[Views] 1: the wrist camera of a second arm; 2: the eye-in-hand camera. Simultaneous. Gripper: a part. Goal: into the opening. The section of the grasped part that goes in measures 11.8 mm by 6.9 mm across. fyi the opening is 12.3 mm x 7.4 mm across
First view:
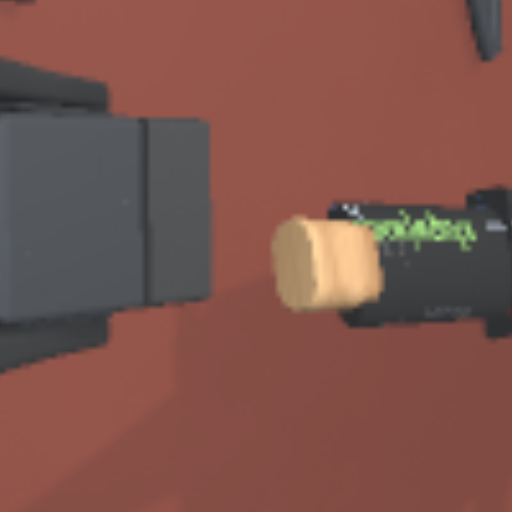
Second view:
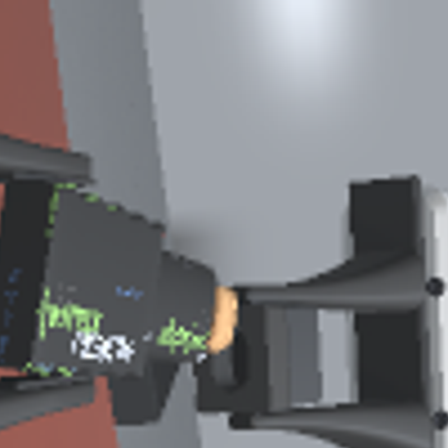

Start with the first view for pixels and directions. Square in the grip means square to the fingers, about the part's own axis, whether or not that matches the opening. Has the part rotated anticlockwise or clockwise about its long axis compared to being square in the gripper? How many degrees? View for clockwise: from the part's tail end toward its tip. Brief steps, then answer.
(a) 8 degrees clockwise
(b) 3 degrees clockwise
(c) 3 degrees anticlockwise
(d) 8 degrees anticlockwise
Across its tip, its midline runs from [288, 221] to [299, 308]
Square in the fingers, that would run from [293, 221] to [294, 309]
So it's rolled about 8° clockwise
So: a
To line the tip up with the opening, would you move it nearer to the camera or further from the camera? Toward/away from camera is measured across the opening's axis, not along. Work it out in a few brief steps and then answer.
The first view: tip at [293, 265], opening at [157, 209]
The second view: tip at [216, 318], opening at [230, 359]
Let g be the gap along the axis, d the offset away from the first view's camera, and s the offset downward in the first view
s ≈ 7.9 mm
In the first view it looks 16.7 mm out along the axis: 0.63 g - 0.78 d + 0.03 s = 16.7
In the second view it looks 1.9 mm out along the axis: 0.37 g + 0.92 d - 0.09 s = 1.9
Solving: g = 19.8 mm, d = -5.1 mm
So: Further
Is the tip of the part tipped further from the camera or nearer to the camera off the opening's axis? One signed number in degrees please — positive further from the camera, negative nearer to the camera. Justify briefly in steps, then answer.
Tip at [293, 265]
30 mm back along its center line: [433, 263]
If it were straight, that would be at [411, 252]
The difference has a component of 21.9 px nearer to the camera
At about 6.19 px/mm, that's 21.9 / 6.19 = 3.5 mm
Its tail end leans asin(3.5 / 30) = 7° that way, so its tip points further from the camera
So: 7
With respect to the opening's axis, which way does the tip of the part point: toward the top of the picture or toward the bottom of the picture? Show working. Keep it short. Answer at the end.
Tip at [293, 265]
30 mm back along its center line: [433, 263]
If it were straight, that would be at [411, 252]
The difference has a component of 12.6 px toward the bottom of the picture
At about 7.07 px/mm, that's 12.6 / 7.07 = 1.8 mm
Its tail end leans asin(1.8 / 30) = 3° that way, so its tip points toward the top of the picture
So: Up
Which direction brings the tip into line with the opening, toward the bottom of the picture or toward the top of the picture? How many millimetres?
7.9 mm up
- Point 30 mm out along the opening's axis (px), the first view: [300, 203]
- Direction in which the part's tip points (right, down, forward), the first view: [-0.59, -0.03, -0.81]
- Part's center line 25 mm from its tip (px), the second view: [174, 308]
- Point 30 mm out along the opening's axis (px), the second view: [164, 363]
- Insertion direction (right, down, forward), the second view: [0.28, 0.04, 0.96]
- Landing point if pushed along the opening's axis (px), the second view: [256, 319]
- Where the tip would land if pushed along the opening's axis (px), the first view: [197, 275]
